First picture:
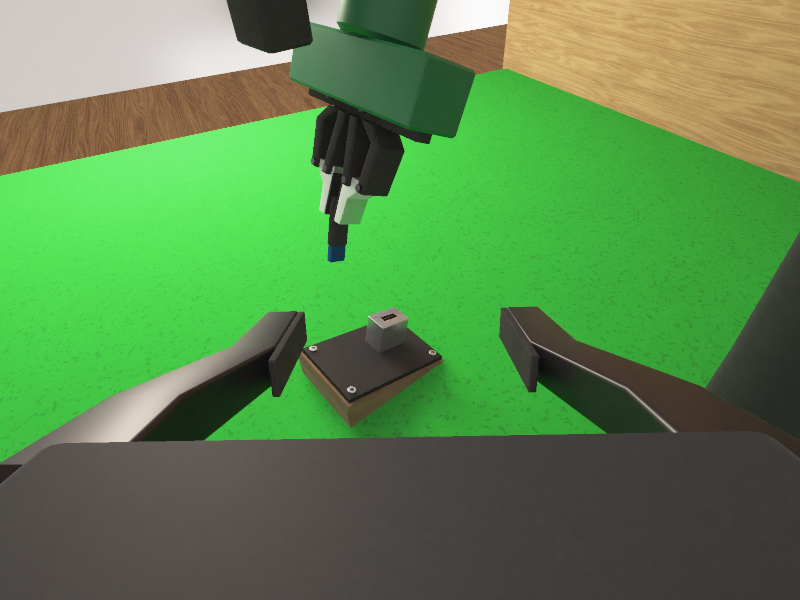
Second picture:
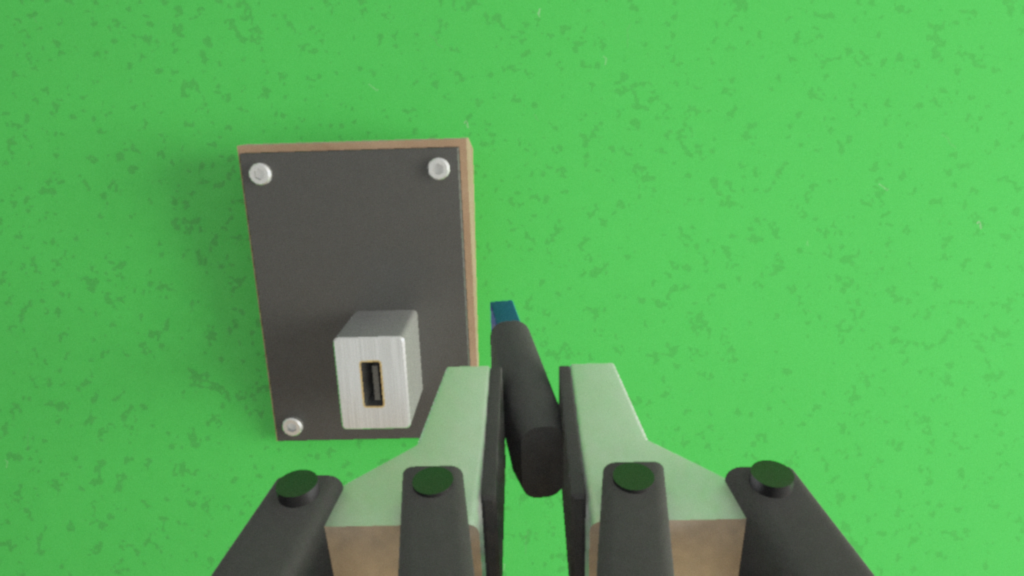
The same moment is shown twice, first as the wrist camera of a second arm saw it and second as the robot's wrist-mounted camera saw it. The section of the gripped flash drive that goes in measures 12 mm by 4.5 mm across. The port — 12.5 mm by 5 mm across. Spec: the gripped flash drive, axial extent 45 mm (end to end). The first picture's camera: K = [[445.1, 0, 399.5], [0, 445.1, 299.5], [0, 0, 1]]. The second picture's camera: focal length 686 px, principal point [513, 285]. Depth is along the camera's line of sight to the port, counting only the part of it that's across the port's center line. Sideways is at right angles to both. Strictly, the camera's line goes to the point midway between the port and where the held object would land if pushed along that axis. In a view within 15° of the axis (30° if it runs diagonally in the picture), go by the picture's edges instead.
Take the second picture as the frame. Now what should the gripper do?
Swing the gripped flash drive's tail end 9.9° left, pivoting on its tip. Shift the gripped flash drive 23 mm left and 38 mm farther from the camera. Then guide it straight in.
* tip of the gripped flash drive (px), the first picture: [335, 260]
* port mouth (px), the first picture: [388, 317]
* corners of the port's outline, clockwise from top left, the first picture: [380, 317], [393, 313], [397, 316], [384, 321]
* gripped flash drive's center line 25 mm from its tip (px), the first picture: [338, 226]
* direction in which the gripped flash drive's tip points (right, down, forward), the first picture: [-0.13, 0.91, 0.39]
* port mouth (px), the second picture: [372, 384]
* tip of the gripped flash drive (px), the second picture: [502, 328]
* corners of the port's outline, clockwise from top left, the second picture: [360, 361], [379, 361], [383, 406], [364, 406]
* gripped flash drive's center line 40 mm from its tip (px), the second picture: [536, 441]
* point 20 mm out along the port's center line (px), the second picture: [353, 419]
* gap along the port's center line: 36 mm
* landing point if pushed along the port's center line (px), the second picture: [506, 281]
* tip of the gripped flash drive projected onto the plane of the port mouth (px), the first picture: [332, 302]

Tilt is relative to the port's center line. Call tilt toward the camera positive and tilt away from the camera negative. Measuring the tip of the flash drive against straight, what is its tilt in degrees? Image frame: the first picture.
+10.0°

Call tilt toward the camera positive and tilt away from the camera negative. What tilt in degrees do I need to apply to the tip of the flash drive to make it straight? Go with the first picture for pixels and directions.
-10.0°
